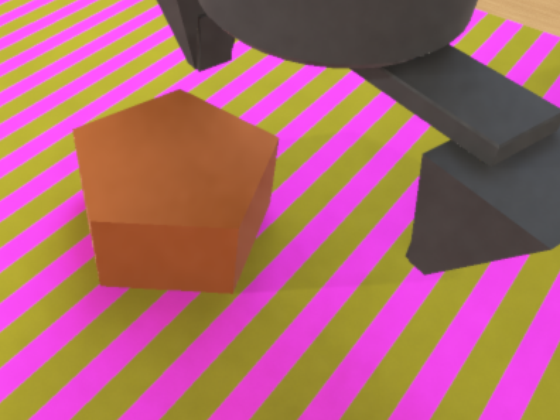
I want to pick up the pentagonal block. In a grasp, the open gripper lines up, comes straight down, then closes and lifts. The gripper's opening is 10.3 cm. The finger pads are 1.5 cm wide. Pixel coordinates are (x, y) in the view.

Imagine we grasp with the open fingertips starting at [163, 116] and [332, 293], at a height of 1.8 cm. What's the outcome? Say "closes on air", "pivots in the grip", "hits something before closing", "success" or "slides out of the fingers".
success
